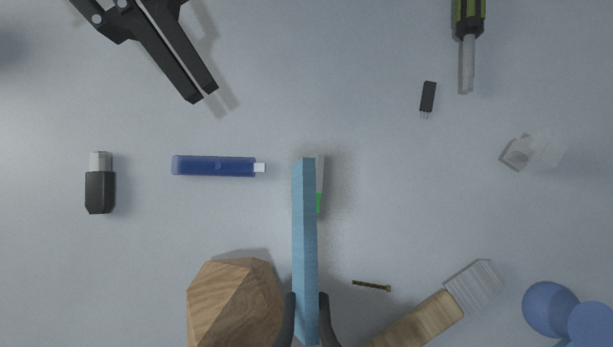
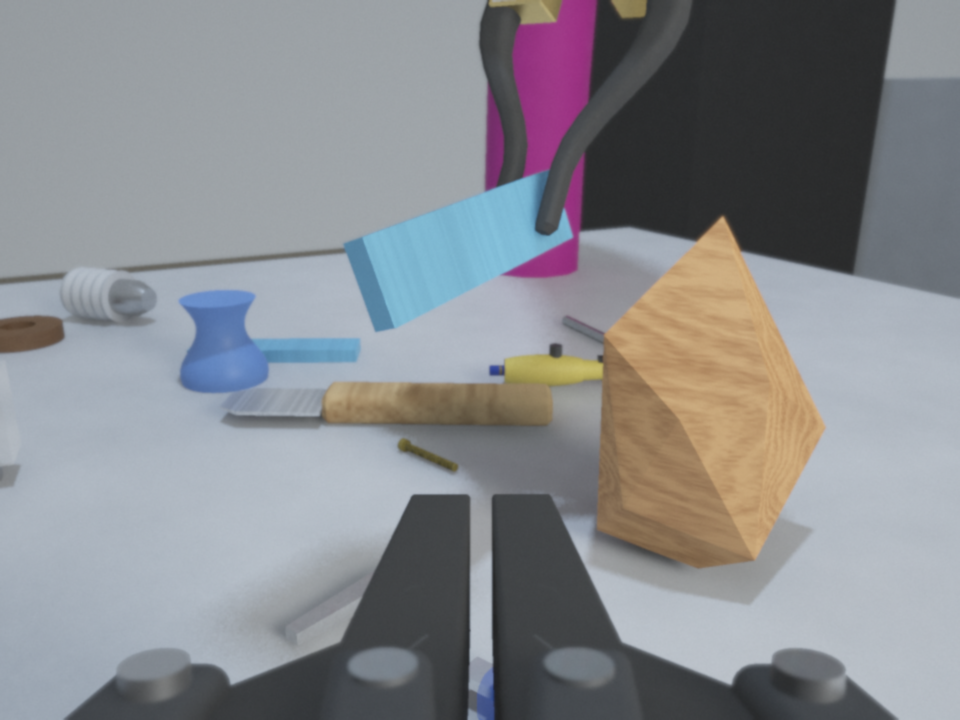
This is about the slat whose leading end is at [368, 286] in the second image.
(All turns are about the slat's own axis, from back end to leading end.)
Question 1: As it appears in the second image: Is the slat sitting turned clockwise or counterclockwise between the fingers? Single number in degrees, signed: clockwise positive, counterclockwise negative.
-18
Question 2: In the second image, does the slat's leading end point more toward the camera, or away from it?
toward
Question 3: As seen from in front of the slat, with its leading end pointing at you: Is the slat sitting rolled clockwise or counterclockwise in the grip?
counterclockwise
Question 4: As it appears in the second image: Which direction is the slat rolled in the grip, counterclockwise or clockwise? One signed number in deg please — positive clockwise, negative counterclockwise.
-18
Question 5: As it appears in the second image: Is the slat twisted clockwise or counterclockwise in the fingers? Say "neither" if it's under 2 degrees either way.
counterclockwise
